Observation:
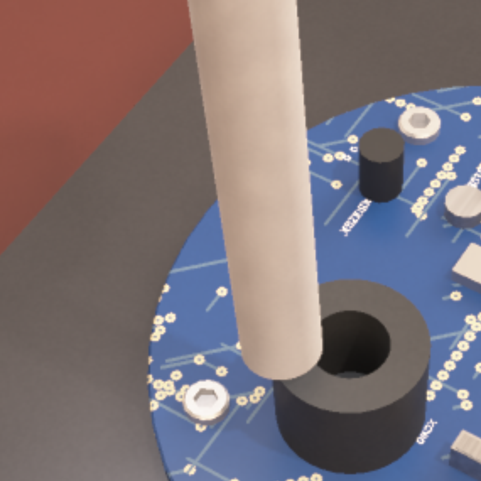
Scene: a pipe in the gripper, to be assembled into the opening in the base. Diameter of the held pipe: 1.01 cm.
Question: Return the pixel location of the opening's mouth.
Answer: (349, 344)
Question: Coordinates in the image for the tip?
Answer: (281, 347)
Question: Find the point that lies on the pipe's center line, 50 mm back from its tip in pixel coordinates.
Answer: (245, 27)
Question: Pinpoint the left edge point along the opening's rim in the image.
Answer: (308, 345)
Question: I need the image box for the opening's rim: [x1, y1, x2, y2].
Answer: [309, 310, 390, 378]
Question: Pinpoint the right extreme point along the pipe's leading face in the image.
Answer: (322, 344)
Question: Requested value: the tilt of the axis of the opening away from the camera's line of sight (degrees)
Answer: 34°
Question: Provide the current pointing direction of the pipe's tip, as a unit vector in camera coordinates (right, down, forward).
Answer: [0.08, 0.57, 0.82]
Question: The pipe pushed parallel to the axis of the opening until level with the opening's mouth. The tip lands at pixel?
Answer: (282, 359)
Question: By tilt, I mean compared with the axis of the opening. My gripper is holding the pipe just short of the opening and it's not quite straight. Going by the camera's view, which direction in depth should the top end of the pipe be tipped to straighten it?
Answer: Toward the camera
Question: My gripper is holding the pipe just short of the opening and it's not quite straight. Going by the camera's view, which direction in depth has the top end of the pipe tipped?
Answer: Away from the camera
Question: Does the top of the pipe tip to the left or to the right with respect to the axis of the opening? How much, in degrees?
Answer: left, 1°
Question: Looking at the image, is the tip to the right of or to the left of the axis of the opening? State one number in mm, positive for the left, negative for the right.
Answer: 8.5
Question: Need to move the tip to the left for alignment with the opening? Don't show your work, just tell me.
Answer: no
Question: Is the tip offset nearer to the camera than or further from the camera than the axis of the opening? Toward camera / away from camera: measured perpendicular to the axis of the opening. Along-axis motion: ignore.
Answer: nearer
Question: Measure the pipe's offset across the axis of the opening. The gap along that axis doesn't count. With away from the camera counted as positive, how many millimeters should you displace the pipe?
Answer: 1.9 mm
